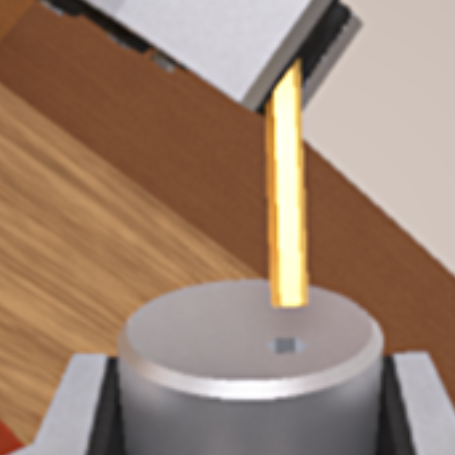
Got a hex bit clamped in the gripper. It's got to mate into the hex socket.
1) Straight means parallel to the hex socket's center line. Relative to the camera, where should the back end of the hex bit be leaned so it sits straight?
Toward the camera
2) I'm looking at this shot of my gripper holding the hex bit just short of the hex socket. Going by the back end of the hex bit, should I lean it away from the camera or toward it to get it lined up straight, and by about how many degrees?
Toward the camera, 22°
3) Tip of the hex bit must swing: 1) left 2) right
1
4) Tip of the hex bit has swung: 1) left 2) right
2
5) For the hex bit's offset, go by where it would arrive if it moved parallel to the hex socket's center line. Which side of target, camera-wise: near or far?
Near.
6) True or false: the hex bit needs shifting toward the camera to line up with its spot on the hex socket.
False
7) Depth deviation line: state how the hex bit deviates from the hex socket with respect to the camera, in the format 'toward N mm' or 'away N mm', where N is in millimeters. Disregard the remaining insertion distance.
toward 1.7 mm
